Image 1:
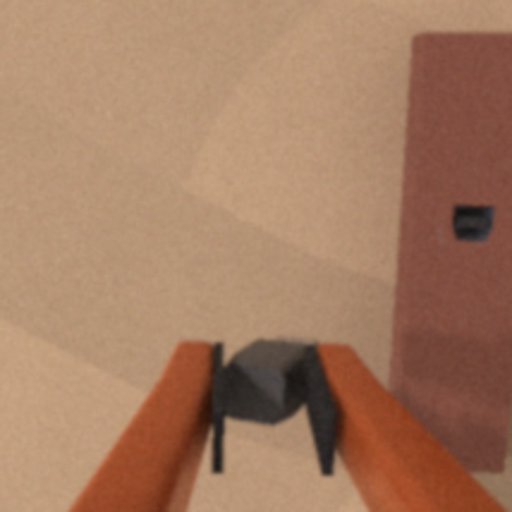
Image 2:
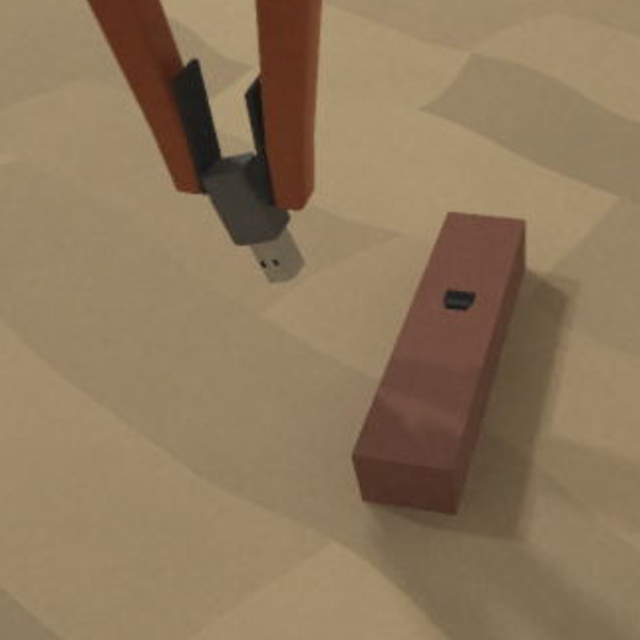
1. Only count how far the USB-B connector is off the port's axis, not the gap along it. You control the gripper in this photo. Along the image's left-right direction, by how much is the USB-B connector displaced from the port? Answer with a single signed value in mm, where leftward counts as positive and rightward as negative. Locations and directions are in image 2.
+42 mm

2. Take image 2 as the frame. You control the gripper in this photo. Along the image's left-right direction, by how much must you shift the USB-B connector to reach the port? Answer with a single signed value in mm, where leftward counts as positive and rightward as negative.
-42 mm

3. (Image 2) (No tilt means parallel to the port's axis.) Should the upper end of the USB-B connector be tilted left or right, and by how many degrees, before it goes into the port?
Right, 13 degrees

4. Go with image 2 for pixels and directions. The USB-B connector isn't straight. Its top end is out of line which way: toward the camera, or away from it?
away

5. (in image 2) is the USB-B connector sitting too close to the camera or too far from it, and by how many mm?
too close to the camera, 7 mm
